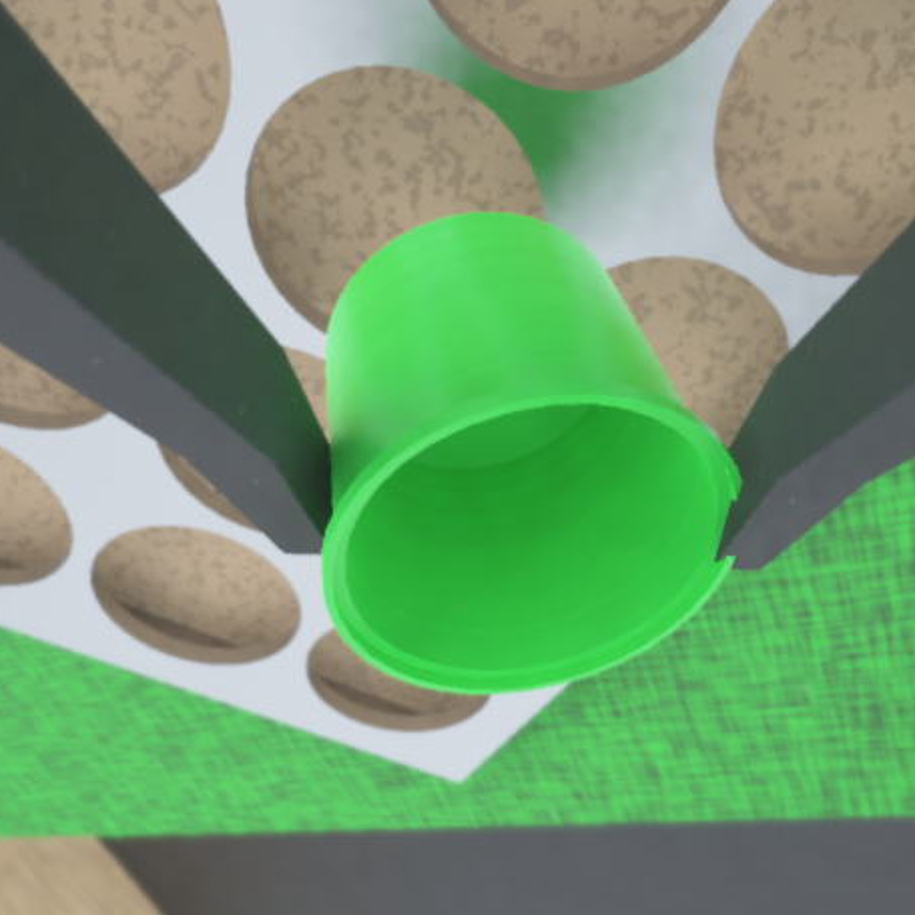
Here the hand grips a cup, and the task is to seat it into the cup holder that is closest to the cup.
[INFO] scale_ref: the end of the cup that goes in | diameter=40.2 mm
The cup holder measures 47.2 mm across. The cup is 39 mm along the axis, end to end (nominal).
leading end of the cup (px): (476, 356)
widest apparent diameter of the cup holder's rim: 313 px
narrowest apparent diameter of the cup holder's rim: 279 px
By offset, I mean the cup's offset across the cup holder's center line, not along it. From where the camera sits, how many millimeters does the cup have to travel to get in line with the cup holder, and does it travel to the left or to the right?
14.4 mm, to the left
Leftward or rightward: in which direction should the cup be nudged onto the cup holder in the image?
Leftward
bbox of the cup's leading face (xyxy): [325, 212, 621, 469]
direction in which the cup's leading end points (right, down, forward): [-0.21, -0.78, 0.59]
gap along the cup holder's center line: 34.6 mm
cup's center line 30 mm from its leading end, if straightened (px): (462, 505)
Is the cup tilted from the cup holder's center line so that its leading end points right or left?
left
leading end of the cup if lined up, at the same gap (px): (367, 353)
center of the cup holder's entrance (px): (396, 230)
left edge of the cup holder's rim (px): (244, 195)
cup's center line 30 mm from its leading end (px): (523, 512)
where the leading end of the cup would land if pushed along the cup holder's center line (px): (489, 232)
